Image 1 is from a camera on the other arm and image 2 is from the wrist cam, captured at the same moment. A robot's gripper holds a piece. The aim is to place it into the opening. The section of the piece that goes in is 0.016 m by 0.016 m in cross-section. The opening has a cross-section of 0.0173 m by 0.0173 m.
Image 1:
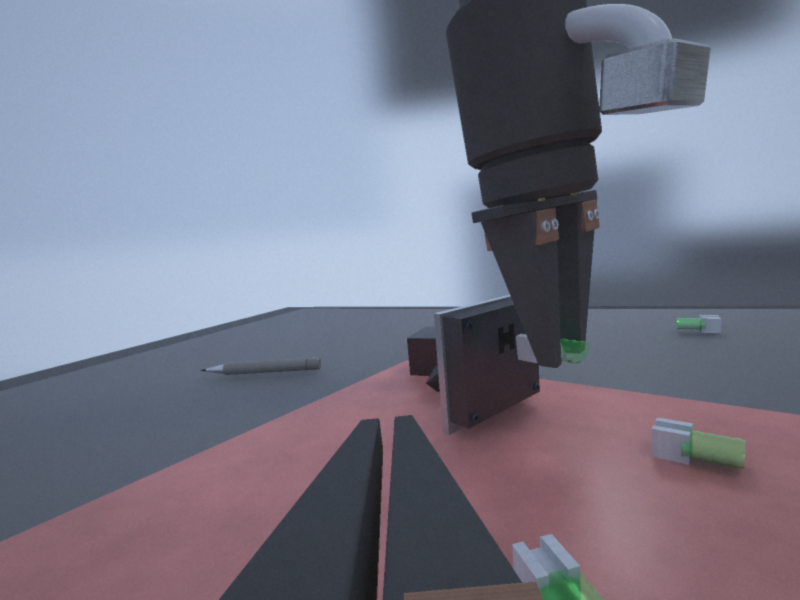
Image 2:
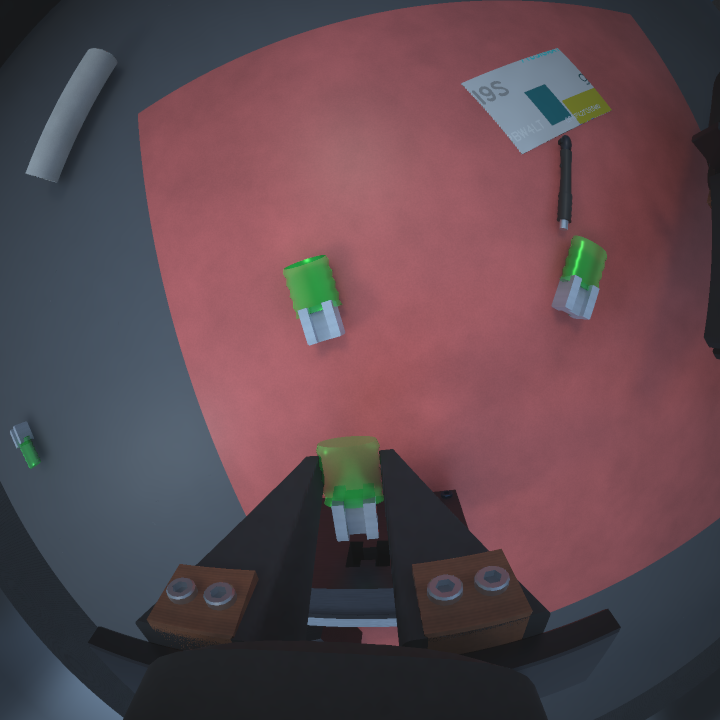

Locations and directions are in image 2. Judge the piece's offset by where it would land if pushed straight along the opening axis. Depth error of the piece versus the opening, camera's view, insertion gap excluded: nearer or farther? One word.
farther
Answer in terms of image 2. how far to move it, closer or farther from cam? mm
closer, 3.6 mm
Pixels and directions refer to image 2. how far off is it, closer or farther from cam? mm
farther, 3.6 mm
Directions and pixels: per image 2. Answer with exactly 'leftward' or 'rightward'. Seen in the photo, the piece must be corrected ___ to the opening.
rightward
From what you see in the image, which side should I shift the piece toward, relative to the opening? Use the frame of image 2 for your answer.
The right
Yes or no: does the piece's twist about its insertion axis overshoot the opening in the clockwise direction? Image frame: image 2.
No
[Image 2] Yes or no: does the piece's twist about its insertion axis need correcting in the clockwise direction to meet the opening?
Yes
